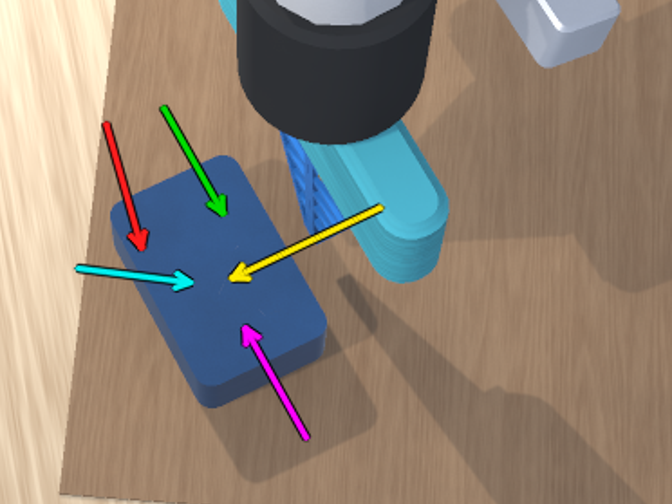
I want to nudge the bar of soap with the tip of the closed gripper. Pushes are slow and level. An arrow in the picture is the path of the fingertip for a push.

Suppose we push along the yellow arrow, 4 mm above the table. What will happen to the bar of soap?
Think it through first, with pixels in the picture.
The push goes from (380, 207) to (232, 278).
In the picture, it goes mostly left.
The center of mass is at (217, 280). Projected to the push's height, it's at (217, 289).
The push's line passes through the center of mass.
Pushing left, through the center of mass, slides it with almost no turn.
Answer: It slides along with almost no turn.
